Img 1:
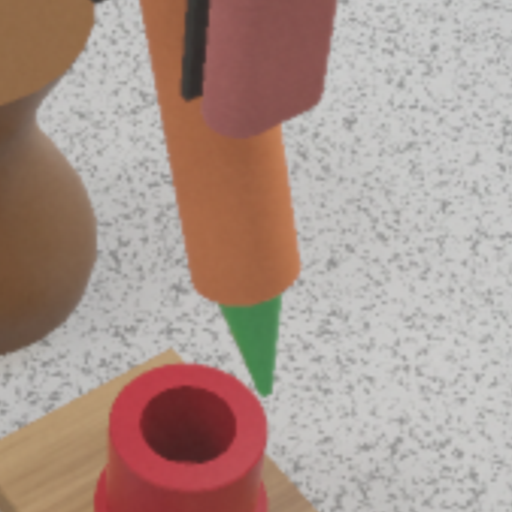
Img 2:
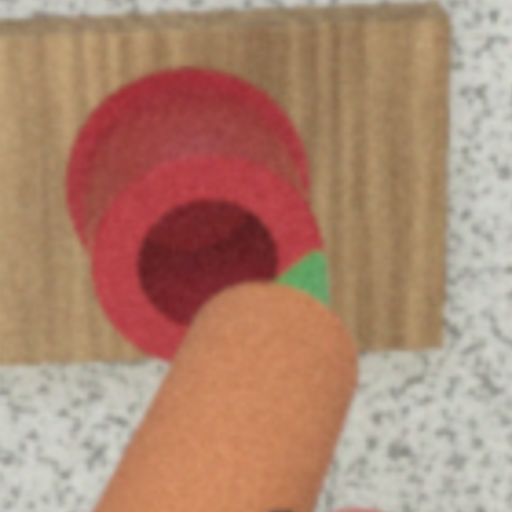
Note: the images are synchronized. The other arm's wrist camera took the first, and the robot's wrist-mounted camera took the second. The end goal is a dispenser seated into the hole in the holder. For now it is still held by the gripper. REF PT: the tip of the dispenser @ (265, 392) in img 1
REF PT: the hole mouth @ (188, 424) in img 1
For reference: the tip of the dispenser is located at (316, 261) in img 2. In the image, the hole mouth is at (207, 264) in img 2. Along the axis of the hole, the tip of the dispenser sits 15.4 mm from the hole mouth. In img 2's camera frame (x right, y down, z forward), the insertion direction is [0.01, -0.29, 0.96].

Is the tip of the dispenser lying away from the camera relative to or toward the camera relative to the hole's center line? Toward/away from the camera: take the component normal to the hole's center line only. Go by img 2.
Toward
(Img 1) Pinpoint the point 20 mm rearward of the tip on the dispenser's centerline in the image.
(249, 292)
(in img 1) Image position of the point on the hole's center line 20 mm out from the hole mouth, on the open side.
(195, 352)
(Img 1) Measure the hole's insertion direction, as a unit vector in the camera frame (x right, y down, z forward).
[0.04, 0.60, 0.80]
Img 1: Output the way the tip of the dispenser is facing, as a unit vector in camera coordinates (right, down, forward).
[0.22, 0.78, 0.59]
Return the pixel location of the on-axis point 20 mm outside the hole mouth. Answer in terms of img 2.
(228, 342)
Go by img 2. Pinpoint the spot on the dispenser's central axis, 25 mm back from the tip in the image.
(269, 368)
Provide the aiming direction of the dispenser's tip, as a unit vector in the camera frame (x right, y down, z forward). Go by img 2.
[0.33, -0.29, 0.90]
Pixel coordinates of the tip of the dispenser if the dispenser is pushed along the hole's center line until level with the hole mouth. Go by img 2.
(294, 205)
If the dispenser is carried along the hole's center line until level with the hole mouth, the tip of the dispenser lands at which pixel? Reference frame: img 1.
(257, 446)
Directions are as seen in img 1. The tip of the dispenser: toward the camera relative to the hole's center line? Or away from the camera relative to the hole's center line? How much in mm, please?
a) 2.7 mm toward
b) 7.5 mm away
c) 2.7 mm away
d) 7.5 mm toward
a
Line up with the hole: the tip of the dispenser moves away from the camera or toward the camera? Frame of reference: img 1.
Away
